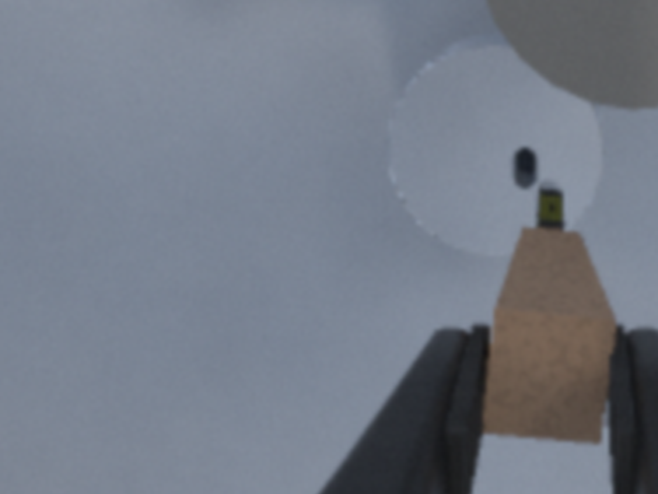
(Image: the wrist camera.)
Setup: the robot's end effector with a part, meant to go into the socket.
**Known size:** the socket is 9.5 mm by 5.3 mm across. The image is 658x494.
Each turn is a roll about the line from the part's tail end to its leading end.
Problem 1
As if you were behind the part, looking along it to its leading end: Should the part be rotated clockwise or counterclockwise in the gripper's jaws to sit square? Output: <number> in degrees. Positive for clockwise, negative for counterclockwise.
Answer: -6

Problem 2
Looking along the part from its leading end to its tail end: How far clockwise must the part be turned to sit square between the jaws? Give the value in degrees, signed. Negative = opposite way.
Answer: 6
